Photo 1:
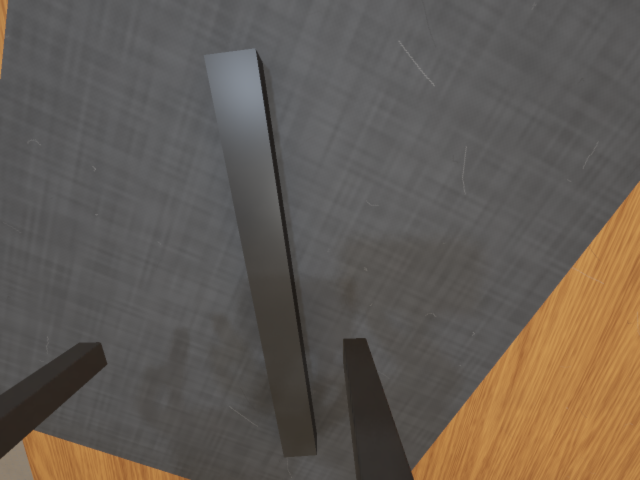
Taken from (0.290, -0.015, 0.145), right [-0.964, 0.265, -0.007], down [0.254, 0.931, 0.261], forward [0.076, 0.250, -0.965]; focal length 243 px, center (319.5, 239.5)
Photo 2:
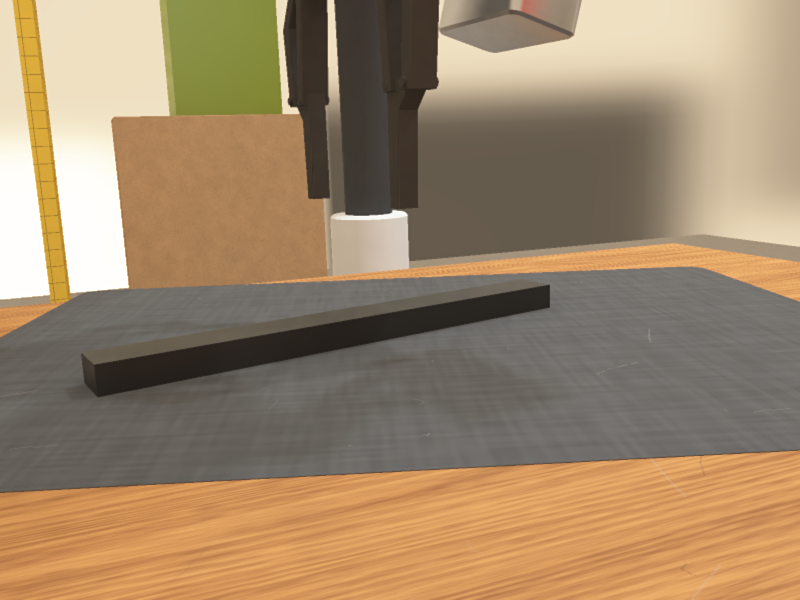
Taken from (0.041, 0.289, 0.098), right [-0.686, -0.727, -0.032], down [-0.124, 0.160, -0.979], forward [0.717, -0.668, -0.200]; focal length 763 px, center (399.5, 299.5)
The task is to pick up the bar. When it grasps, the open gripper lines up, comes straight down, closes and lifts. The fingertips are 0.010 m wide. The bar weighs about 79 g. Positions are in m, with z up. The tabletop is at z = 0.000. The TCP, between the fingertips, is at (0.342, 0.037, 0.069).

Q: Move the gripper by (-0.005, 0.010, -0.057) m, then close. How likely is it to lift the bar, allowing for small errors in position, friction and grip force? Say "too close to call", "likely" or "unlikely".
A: too close to call
